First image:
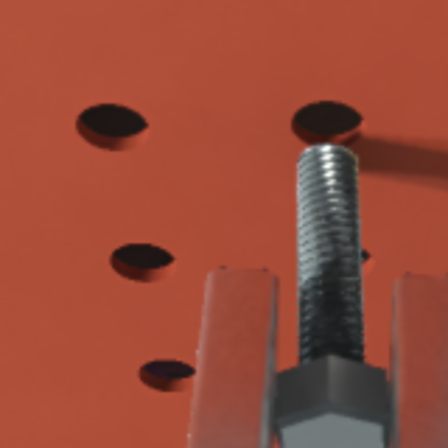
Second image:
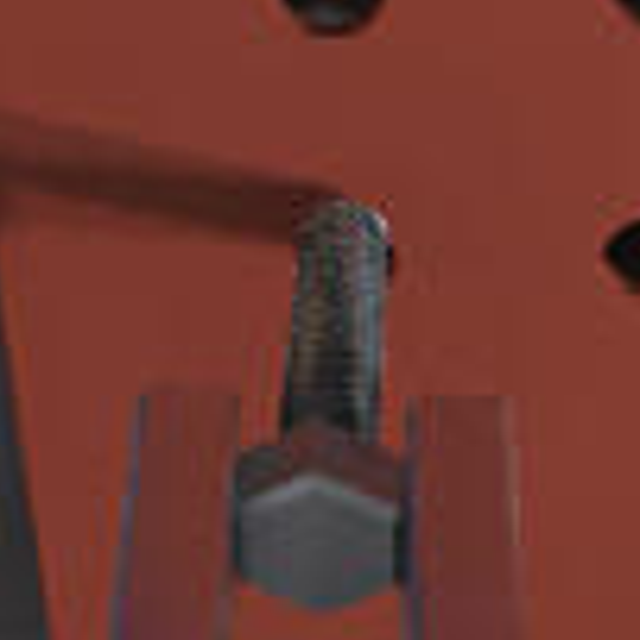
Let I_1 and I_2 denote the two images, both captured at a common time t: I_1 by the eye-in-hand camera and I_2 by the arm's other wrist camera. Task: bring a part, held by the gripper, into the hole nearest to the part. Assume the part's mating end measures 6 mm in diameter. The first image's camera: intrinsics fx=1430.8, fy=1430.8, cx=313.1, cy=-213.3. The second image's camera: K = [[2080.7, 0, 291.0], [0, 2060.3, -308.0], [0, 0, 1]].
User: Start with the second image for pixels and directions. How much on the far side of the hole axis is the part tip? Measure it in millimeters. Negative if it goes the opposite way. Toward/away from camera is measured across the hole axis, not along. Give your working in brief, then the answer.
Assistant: The second image: tip at (344, 233), hole at (344, 263)
The first image: tip at (327, 160), hole at (328, 125)
Let g be the gap along the axis, d the offset away from the second image's camera, and s the offset to the right in the second image
s ≈ 0.0 mm
In the second image it looks -1.9 mm out along the axis: 0.67 g + 0.74 d = -1.9
In the first image it looks 3.3 mm out along the axis: 0.78 g - 0.63 d + 0.01 s = 3.3
Solving: g = 1.2 mm, d = -3.7 mm
Answer: -3.7
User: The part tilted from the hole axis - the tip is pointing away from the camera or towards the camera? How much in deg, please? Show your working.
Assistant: If it were straight, the part would be seen about 41° from end-on
It's seen about 39° from end-on
Its tail end leans 41 - 39 = 2° towards the camera, so its tip points away from the camera
Answer: 2 degrees away
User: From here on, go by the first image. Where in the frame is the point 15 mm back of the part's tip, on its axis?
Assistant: (330, 302)
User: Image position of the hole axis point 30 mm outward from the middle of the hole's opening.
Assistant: (317, 427)
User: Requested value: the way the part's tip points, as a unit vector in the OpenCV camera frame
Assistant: [-0.01, -0.64, 0.76]
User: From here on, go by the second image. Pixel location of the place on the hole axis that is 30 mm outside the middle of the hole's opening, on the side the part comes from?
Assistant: (338, 637)
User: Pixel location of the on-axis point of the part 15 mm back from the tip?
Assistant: (331, 393)
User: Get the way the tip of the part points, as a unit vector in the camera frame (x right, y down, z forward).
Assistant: [0.08, -0.41, 0.91]
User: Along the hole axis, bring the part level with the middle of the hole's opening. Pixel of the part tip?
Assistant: (344, 221)
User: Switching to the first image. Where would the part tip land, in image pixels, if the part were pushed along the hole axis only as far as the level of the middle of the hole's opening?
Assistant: (328, 149)
